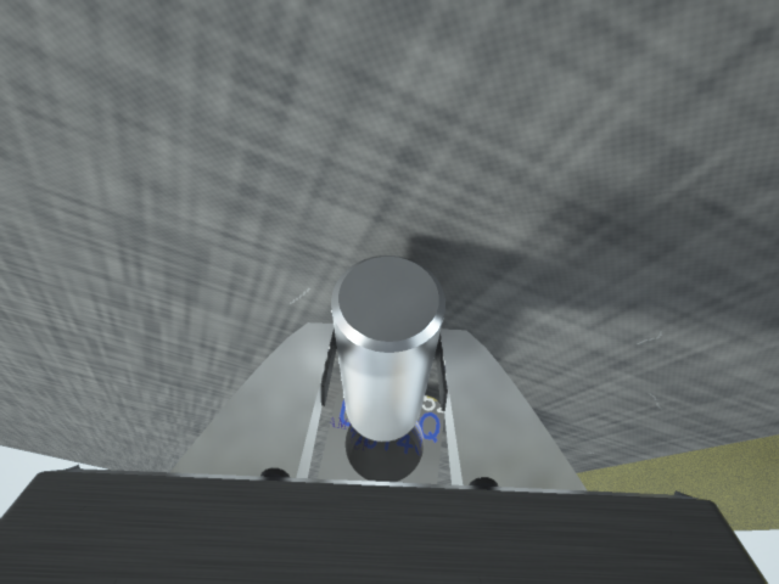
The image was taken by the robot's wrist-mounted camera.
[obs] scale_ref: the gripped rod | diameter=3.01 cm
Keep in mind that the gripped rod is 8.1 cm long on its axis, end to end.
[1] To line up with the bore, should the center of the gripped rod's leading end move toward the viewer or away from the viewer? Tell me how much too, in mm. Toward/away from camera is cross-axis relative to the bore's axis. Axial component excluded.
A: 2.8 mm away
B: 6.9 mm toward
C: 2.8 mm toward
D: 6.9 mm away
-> B
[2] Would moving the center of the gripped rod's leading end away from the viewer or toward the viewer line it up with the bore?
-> toward
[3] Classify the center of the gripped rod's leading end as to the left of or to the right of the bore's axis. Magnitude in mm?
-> left, 0.1 mm
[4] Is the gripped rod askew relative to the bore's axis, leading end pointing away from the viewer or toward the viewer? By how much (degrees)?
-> toward, 1°
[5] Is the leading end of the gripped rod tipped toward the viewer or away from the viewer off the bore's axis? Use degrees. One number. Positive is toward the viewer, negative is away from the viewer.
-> +1
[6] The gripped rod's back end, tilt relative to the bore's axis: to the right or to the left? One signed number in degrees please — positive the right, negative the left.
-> +1
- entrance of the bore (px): (384, 442)
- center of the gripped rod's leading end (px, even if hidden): (383, 404)
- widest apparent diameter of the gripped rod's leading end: 65 px
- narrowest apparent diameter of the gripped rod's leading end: 62 px
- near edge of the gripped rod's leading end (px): (384, 437)
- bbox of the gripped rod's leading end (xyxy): [350, 374, 415, 437]
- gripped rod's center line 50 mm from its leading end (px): (386, 349)
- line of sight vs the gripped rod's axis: 20°
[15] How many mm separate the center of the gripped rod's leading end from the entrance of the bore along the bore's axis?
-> Unclear when looking along the axis: about 14 to 38 mm. A side view would settle it.
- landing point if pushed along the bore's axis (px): (383, 426)
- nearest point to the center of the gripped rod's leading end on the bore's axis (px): (384, 421)
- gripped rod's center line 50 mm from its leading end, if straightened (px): (382, 352)
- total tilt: 2°
